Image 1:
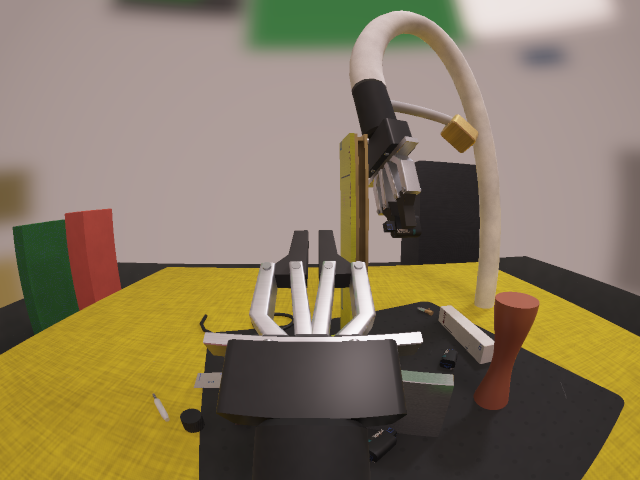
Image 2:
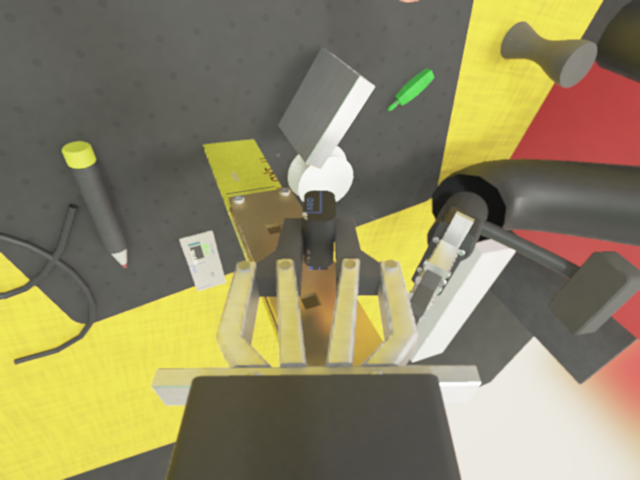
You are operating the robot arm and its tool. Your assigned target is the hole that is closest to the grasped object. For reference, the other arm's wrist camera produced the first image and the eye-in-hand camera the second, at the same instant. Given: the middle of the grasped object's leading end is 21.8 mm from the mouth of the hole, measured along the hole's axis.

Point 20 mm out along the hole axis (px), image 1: (381, 222)
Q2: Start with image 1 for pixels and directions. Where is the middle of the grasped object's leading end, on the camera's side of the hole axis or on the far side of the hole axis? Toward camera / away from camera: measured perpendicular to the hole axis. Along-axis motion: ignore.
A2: Camera's side
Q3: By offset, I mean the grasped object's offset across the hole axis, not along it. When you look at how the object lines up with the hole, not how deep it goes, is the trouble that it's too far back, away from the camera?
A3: No
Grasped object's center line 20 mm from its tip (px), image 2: (319, 231)
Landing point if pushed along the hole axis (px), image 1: (362, 227)
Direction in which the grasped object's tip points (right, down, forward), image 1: [-0.98, 0.03, -0.21]
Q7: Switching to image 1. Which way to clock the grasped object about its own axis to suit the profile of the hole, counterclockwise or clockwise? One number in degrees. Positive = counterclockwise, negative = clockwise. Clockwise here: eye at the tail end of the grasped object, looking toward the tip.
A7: 24
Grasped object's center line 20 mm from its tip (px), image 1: (403, 226)
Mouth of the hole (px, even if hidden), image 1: (361, 222)
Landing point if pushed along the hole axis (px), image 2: (314, 293)
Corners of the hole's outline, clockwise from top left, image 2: (299, 296), (315, 291), (322, 304), (305, 309)
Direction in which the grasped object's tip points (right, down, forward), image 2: [-0.03, 0.74, 0.67]
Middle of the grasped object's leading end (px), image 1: (384, 226)
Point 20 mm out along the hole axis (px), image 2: (313, 273)
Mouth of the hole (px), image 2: (310, 300)
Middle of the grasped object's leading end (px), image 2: (318, 263)
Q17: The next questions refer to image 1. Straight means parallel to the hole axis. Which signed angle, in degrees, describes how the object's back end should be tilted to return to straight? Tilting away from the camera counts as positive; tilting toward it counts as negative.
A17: -5°
